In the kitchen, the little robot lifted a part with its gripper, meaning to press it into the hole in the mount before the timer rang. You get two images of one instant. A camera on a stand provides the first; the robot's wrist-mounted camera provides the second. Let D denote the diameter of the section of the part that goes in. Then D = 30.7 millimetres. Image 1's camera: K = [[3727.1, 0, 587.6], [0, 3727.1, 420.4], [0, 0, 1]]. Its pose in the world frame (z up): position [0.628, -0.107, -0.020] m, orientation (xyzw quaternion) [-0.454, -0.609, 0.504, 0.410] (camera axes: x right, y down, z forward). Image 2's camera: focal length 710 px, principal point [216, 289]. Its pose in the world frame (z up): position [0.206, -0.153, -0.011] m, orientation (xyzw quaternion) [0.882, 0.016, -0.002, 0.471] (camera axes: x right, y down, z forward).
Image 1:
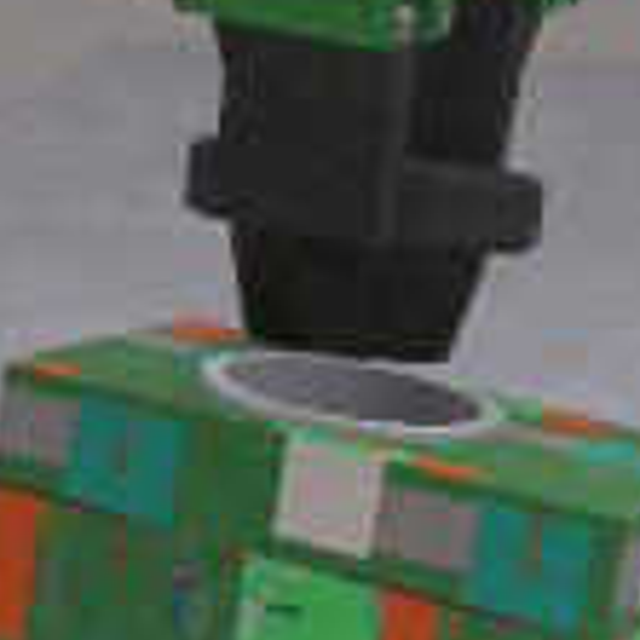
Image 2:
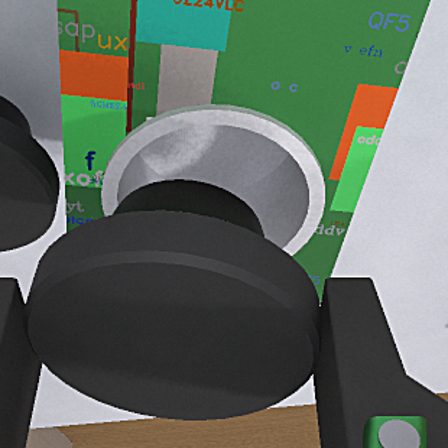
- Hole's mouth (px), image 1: [353, 391]
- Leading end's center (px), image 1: [347, 347]
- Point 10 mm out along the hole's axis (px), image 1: [367, 310]
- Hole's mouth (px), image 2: [213, 204]
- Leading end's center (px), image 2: [187, 234]
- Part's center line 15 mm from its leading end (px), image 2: [176, 308]
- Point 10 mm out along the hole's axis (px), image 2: [213, 247]
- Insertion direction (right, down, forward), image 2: [0.00, -0.74, 0.67]
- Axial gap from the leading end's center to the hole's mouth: 4.2 mm
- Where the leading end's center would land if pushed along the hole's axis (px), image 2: [188, 217]
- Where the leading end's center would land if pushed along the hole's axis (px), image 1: [341, 380]
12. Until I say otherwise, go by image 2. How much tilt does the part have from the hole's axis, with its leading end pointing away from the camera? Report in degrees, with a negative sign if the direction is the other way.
-4
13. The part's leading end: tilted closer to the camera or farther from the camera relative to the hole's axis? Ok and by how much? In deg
4 deg closer
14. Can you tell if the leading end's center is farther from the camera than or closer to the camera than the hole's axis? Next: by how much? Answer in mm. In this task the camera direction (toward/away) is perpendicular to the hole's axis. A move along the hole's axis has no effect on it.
3.0 mm farther
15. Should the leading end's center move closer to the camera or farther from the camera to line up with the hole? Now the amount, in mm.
3.0 mm closer
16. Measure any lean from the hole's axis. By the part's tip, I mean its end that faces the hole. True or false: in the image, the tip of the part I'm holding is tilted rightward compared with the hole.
True
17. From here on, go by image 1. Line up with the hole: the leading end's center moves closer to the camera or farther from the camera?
Closer
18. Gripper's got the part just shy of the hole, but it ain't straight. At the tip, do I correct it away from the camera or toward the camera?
Away
